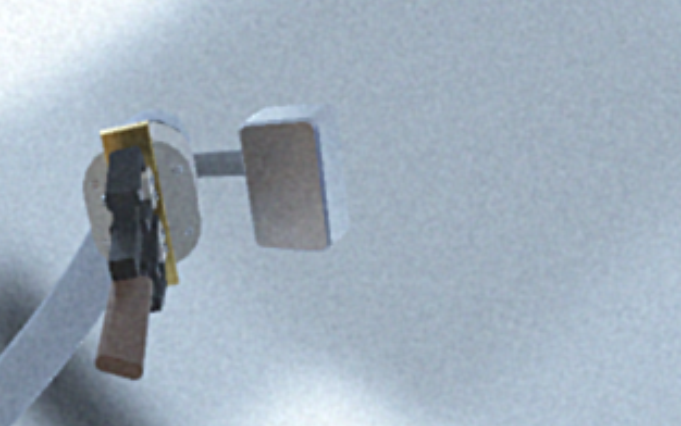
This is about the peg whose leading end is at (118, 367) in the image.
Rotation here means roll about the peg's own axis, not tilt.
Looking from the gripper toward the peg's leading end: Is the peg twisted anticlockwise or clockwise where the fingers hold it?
anticlockwise

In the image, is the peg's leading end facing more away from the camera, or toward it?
toward

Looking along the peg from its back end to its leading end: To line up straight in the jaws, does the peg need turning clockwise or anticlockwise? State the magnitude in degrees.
26 degrees clockwise

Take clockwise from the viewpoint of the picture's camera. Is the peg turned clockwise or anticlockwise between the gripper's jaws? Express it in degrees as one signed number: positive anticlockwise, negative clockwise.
-26

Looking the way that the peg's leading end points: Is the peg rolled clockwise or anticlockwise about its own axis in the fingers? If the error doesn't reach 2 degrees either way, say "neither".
anticlockwise
